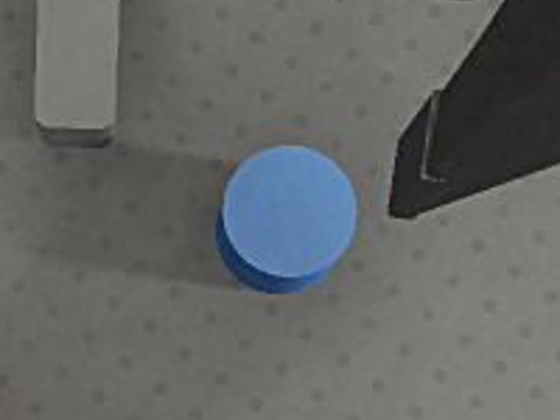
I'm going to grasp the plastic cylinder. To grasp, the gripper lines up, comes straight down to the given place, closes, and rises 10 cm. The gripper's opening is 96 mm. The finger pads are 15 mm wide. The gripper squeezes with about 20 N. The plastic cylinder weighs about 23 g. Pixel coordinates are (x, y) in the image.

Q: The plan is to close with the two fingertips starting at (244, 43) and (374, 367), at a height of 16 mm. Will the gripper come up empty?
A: No.
